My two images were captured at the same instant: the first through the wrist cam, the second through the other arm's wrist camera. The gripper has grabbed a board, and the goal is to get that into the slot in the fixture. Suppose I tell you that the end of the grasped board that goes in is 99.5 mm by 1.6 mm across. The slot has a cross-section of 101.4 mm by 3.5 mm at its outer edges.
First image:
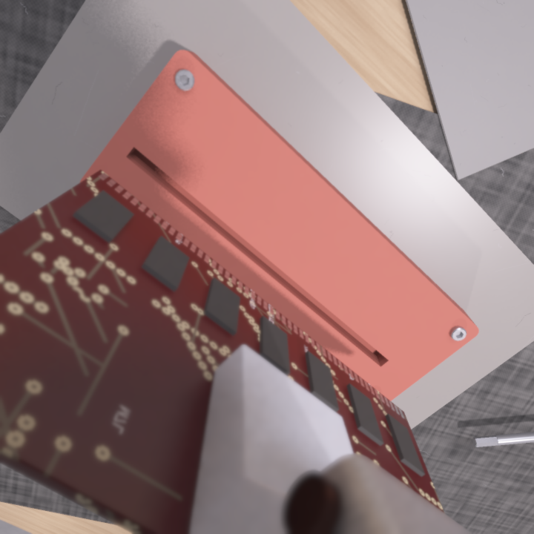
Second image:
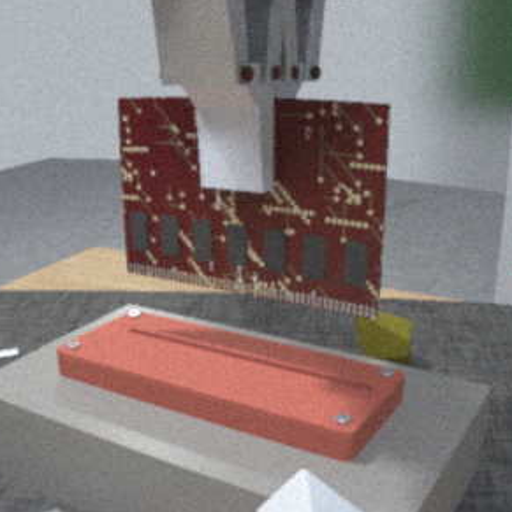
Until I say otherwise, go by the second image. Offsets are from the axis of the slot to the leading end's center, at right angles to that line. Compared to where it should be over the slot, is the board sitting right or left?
right
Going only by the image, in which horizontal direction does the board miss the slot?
Rightward
